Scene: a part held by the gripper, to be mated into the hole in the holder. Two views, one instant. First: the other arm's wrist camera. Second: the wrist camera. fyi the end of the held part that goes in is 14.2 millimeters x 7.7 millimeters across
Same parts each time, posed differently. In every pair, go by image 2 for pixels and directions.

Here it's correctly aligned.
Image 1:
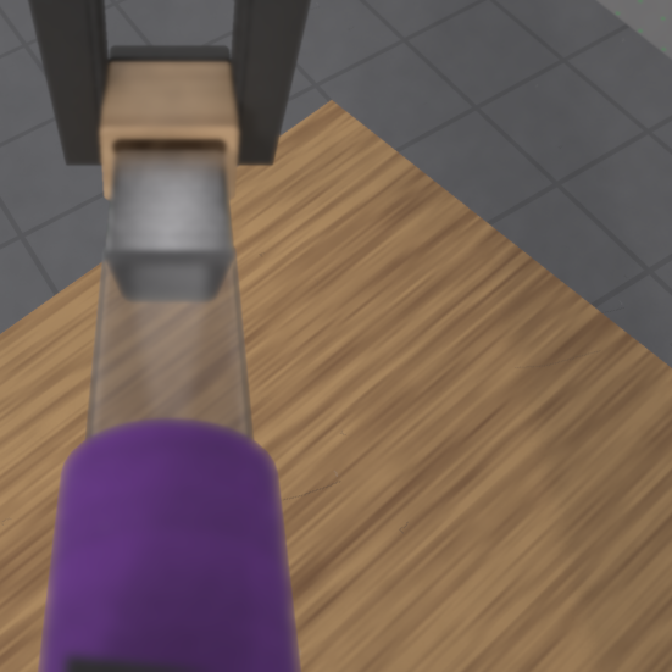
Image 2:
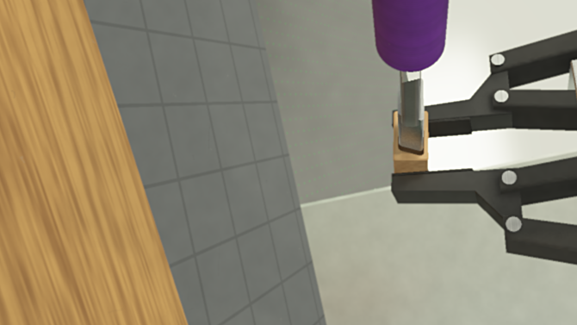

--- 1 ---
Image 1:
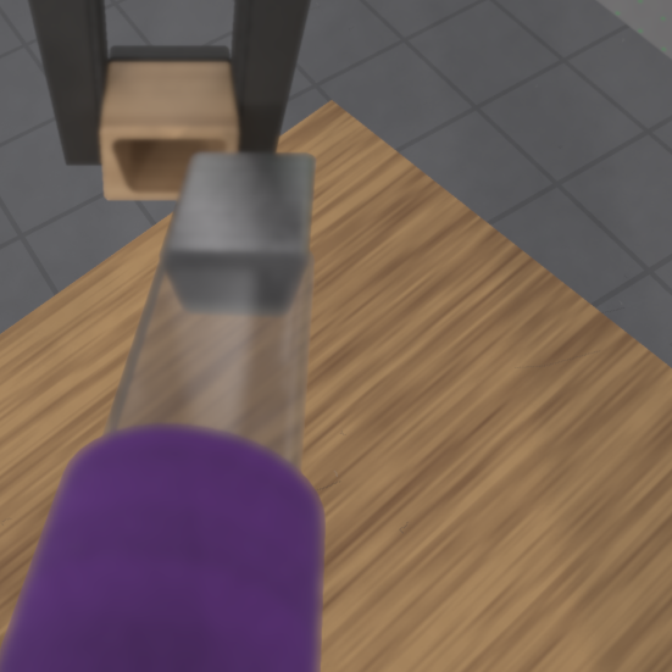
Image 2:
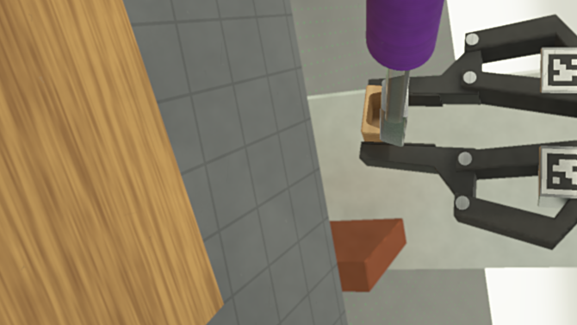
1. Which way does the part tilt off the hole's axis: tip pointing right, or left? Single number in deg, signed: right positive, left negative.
-7
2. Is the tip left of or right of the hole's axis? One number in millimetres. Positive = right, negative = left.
2.9
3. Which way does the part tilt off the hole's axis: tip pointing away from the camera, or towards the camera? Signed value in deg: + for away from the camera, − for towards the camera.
-8
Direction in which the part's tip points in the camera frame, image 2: [-0.08, 0.48, 0.87]
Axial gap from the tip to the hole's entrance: 12.1 mm
